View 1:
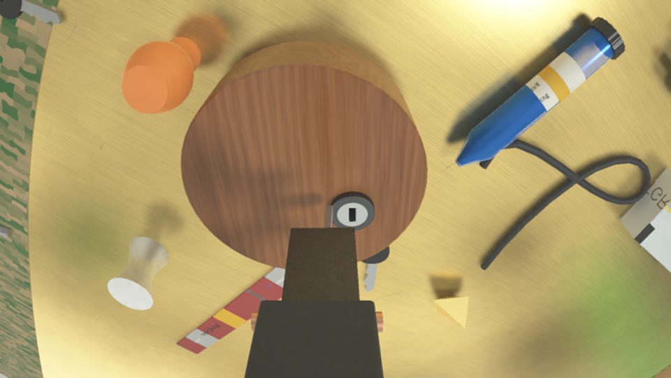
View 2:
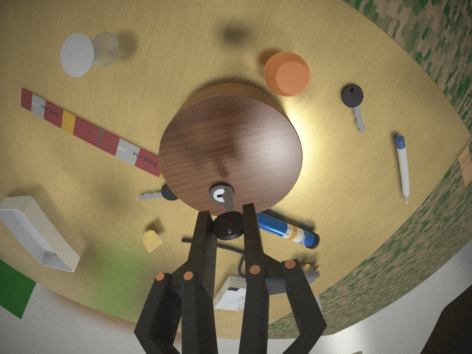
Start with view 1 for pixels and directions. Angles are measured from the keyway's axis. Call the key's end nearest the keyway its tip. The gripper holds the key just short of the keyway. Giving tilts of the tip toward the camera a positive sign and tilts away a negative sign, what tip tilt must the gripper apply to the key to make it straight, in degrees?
+4°
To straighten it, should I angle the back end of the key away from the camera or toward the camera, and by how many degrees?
Away from the camera, 4 degrees
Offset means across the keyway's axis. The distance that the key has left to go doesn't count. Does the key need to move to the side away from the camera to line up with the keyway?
Yes
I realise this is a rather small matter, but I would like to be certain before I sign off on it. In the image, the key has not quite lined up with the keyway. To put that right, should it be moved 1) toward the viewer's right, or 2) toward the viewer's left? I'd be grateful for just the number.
1
